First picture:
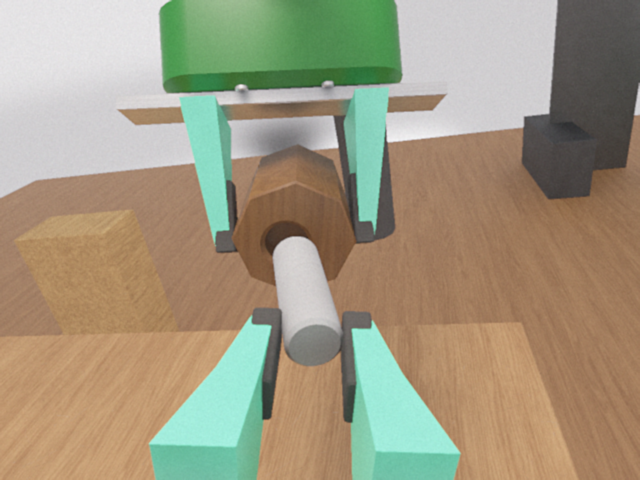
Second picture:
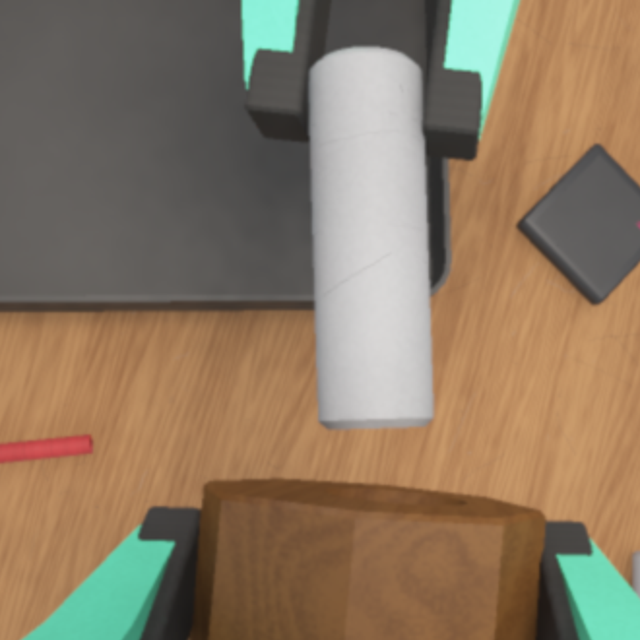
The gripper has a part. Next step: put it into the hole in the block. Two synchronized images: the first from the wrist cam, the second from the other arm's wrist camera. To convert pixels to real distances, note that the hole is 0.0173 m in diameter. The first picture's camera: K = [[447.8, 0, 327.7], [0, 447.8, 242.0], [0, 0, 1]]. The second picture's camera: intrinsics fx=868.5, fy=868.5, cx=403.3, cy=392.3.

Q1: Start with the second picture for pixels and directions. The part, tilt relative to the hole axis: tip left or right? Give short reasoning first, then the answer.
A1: Tip at (376, 428)
50 mm back along its center line: (365, 86)
If it were straight, that would be at (406, 87)
The difference has a component of 40.4 px left
At about 6.83 px/mm, that's 40.4 / 6.83 = 5.9 mm
Its tail end leans asin(5.9 / 50) = 7° that way, so its tip points right
=> Right
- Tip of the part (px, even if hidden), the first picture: (295, 255)
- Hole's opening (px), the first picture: (286, 244)
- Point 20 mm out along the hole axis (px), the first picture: (284, 269)
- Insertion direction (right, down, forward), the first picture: [-0.05, -0.44, 0.89]
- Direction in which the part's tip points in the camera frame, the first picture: [-0.17, -0.44, 0.88]
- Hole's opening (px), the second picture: (395, 496)
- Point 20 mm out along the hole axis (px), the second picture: (407, 358)
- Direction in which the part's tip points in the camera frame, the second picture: [0.03, 1.00, -0.04]
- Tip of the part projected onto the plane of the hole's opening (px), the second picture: (370, 494)
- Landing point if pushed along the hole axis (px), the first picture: (295, 244)
